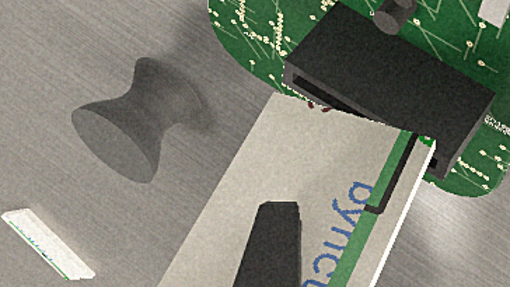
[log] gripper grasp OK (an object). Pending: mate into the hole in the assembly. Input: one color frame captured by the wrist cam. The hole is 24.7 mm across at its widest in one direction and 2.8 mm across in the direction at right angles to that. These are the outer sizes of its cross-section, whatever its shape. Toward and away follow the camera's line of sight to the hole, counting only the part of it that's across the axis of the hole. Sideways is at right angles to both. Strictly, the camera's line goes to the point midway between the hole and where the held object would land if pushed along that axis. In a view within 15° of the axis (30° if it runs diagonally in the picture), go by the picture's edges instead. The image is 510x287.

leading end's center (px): (353, 118)
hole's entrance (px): (363, 120)
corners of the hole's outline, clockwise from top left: (293, 72), (438, 160), (434, 169), (292, 82)
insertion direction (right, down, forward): [0.50, -0.62, 0.60]
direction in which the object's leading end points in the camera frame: [0.35, -0.70, 0.63]
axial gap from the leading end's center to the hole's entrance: 3.3 mm
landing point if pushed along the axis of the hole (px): (366, 101)
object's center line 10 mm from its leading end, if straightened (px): (312, 171)
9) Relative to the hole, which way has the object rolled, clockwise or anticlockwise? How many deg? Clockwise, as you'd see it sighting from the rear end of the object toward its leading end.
anticlockwise, 11°
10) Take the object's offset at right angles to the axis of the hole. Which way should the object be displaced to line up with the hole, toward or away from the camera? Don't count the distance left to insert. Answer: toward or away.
away
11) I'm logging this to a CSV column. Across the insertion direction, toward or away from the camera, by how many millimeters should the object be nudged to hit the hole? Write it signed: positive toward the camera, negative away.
-4.7
